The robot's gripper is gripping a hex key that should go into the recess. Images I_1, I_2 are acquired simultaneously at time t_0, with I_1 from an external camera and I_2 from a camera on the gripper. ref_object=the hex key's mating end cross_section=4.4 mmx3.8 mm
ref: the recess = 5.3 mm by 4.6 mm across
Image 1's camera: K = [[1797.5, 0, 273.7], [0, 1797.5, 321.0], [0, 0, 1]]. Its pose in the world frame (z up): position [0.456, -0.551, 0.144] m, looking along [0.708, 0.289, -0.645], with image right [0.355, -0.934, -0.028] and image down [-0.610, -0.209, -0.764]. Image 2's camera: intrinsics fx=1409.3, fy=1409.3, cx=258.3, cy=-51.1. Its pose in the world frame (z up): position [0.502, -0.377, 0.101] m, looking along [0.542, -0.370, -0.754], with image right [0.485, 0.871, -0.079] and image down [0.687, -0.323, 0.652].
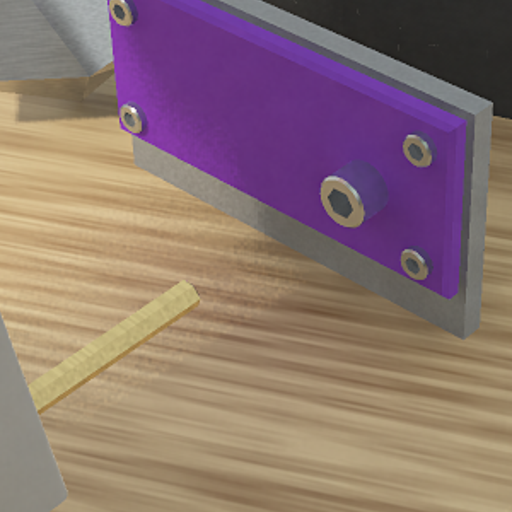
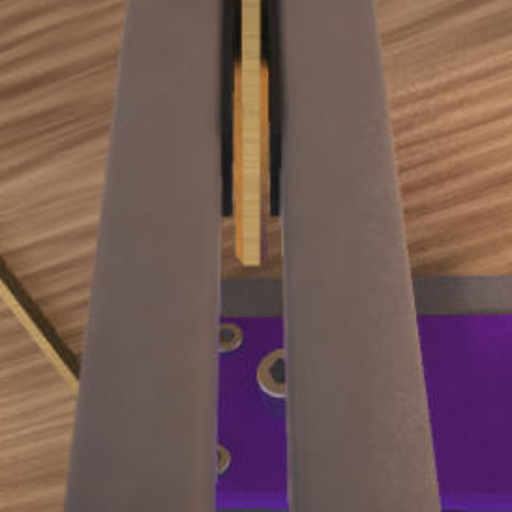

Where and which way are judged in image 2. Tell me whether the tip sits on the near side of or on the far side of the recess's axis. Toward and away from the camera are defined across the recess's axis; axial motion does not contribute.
Near side
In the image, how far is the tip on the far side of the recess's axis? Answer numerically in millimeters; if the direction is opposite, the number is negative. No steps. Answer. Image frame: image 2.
-3.0
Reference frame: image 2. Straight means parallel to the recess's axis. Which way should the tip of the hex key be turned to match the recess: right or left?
Right
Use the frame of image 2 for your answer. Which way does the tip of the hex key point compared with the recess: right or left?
Left
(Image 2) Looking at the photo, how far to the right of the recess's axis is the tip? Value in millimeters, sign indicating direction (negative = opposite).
-1.3
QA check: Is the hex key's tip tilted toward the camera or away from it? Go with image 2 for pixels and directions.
The tip is tilted 5° toward the camera.
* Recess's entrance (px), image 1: (340, 203)
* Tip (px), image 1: (192, 291)
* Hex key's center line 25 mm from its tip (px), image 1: (53, 386)
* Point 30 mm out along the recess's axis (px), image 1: (205, 297)
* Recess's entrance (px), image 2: (285, 370)
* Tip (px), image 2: (251, 256)
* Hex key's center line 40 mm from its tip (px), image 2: (250, 25)
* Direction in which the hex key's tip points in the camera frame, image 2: [0.00, 0.83, 0.55]
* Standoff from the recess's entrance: 33.1 mm
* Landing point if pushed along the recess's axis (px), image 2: (280, 389)
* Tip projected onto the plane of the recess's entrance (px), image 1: (342, 188)
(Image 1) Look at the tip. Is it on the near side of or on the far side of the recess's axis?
Near side
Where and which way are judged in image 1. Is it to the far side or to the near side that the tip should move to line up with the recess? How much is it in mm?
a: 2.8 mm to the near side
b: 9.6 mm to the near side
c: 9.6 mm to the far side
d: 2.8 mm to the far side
d
